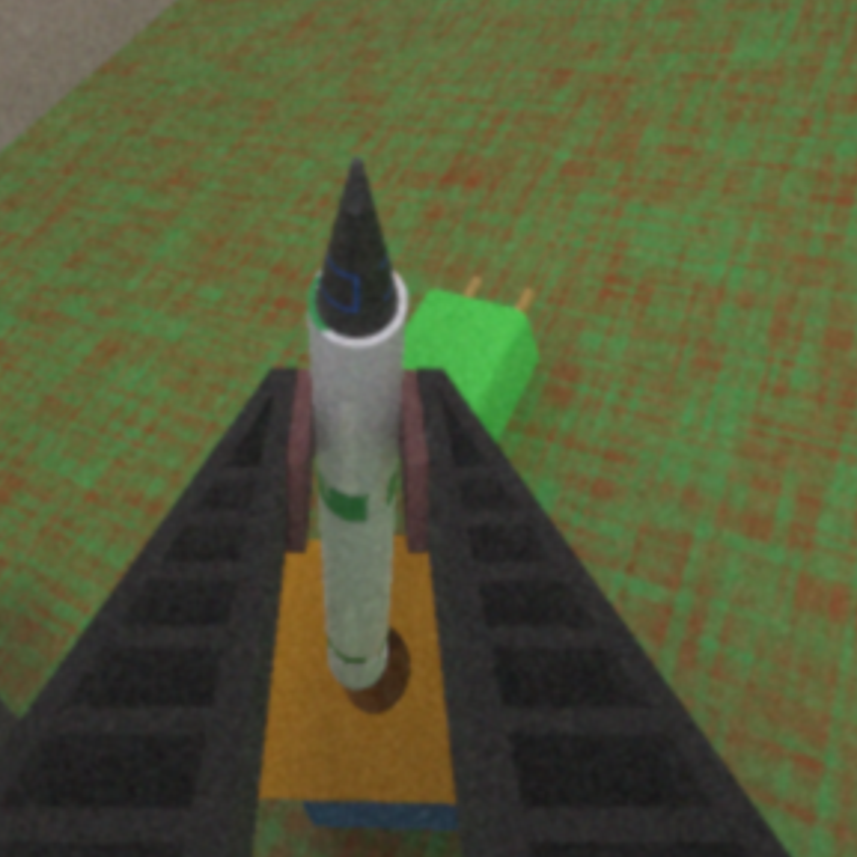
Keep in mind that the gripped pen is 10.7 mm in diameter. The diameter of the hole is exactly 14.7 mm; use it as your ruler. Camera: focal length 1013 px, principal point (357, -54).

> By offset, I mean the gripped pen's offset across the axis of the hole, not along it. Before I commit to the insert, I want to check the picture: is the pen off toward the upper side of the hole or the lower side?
It's off toward the upper side in the picture.

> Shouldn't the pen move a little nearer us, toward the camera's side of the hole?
No

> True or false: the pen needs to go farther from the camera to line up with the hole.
True

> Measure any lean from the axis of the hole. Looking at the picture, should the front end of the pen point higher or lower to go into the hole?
higher

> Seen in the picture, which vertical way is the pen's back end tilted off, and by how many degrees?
Up, 14.4°

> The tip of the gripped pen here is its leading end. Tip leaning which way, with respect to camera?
Away from the camera.

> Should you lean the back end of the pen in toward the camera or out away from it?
away

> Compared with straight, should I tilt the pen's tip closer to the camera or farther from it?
Closer to the camera.
